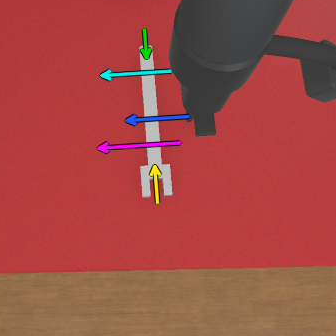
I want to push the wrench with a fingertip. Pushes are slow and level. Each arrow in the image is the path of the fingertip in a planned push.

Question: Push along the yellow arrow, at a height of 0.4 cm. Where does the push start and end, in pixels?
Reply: From (157, 202) to (154, 166)

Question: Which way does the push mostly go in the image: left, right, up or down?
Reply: up

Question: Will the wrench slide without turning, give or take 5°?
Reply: Yes
